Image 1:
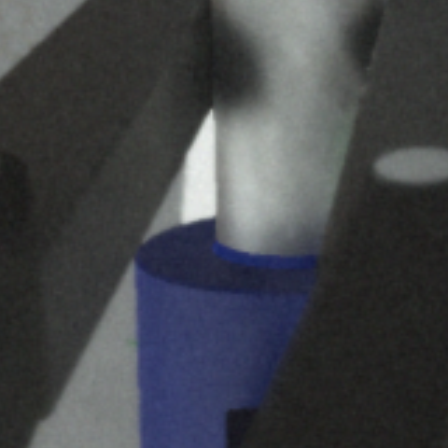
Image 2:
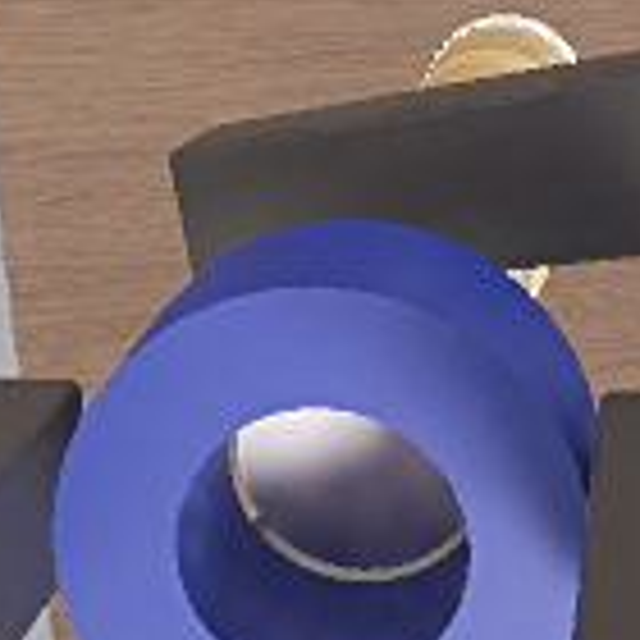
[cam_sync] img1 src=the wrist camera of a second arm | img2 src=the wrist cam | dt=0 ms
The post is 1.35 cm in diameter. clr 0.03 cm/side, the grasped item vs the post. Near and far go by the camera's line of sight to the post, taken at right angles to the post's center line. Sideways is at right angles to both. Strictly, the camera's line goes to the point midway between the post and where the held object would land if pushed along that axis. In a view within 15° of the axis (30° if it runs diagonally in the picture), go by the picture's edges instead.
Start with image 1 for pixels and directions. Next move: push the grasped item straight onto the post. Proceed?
Yes. It's lined up and straight, so guide it straight on.

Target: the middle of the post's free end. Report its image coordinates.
[304, 232]

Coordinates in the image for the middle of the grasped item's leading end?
[303, 244]

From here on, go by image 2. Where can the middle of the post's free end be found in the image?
[362, 452]

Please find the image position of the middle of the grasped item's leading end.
[361, 456]

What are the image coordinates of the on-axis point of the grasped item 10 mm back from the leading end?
[338, 513]

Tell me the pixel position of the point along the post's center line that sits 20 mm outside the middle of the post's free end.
[313, 573]

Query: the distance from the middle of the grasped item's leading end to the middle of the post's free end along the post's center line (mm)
0.9 mm

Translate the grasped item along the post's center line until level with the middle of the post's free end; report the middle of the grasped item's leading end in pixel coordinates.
[362, 451]

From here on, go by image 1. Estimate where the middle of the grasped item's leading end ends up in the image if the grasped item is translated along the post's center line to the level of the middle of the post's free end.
[303, 232]

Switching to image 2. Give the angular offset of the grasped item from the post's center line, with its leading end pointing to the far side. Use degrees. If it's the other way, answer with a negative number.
0
